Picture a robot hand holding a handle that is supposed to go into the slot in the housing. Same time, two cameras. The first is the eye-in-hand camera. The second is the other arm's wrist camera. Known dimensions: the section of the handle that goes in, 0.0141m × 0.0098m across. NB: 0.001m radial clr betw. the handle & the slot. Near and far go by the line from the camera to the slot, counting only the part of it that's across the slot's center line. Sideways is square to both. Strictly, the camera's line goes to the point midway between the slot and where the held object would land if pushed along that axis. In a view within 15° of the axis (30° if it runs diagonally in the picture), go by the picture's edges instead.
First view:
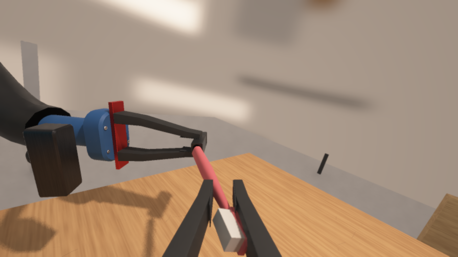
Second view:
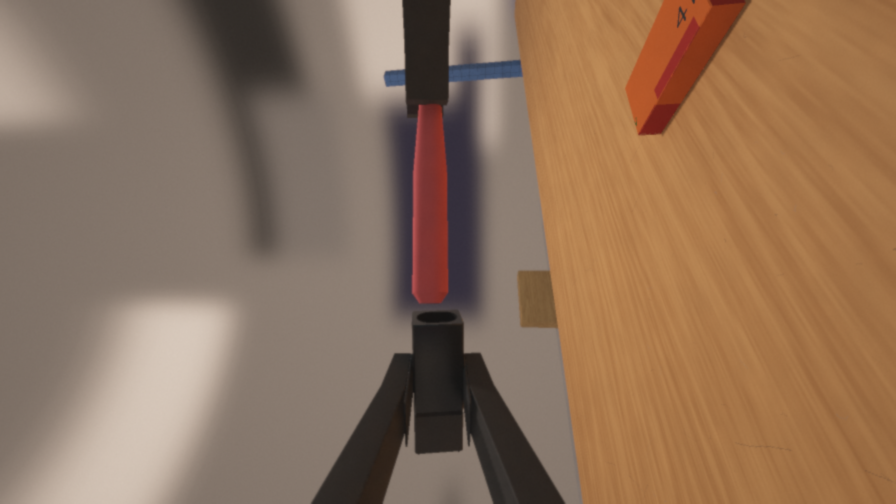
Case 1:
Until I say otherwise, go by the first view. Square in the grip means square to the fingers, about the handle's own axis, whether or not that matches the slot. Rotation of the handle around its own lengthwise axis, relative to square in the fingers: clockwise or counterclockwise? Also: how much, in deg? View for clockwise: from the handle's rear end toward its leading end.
clockwise, 26.3°
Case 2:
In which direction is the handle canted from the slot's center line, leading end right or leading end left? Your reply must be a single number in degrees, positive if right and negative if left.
-19.6
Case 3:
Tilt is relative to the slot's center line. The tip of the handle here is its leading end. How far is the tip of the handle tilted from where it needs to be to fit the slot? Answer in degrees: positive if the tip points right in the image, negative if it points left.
-19.6°
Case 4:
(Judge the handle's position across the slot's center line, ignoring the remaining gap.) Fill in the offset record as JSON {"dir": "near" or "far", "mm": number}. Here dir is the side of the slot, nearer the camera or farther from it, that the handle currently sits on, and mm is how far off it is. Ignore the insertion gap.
{"dir": "near", "mm": 2.3}
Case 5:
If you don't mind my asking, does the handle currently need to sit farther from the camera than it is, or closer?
farther
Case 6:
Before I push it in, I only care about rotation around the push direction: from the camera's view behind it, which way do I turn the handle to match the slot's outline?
Counterclockwise
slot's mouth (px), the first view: (196, 150)
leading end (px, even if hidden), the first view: (196, 150)
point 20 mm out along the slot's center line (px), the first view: (194, 156)
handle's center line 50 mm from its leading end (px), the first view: (206, 169)
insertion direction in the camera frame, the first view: [-0.01, -0.27, 0.96]
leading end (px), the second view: (430, 303)
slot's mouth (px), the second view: (436, 316)
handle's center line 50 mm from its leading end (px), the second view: (430, 180)
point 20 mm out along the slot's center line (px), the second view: (436, 266)
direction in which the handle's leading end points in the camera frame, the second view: [0.01, 0.99, -0.17]
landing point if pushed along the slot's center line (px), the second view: (430, 317)
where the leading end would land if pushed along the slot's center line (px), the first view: (196, 148)
